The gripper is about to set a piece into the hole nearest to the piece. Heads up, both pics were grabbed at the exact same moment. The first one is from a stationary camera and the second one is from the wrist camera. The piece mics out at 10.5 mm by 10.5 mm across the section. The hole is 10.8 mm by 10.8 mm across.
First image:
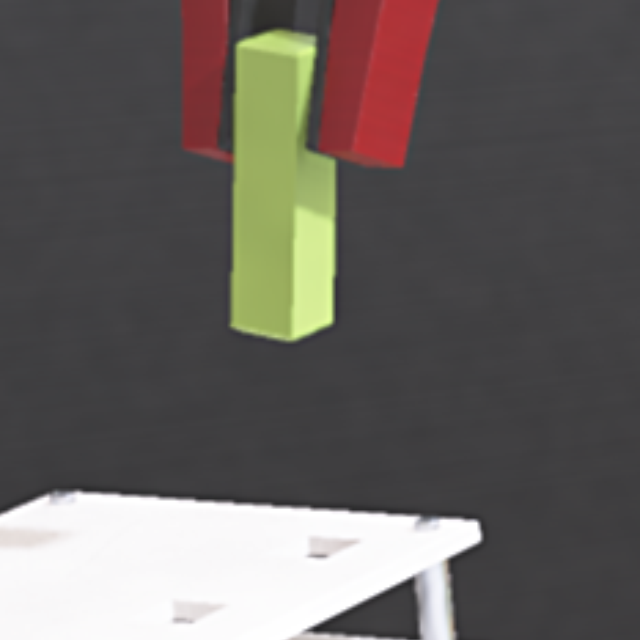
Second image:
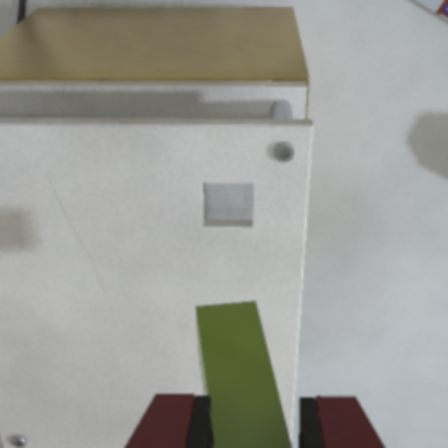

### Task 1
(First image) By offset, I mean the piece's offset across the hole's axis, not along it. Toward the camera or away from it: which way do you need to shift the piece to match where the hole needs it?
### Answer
Away
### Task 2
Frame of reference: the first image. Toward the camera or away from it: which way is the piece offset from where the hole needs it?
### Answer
Toward
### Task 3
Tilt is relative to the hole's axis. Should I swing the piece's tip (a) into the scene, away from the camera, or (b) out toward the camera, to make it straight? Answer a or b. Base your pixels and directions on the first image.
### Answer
b
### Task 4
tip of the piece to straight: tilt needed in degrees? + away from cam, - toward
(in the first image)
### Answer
-6°
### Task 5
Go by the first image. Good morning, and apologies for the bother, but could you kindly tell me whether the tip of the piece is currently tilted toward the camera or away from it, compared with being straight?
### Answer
Away
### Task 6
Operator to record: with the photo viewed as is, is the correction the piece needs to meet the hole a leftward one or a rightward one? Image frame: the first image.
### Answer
Rightward
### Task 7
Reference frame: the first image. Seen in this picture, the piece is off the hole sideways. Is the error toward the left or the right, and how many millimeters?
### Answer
Toward the left, 2 mm
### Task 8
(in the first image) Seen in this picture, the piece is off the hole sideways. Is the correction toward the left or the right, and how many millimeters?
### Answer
Toward the right, 2 mm
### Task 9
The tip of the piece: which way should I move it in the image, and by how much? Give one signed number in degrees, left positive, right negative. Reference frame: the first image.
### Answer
-7°
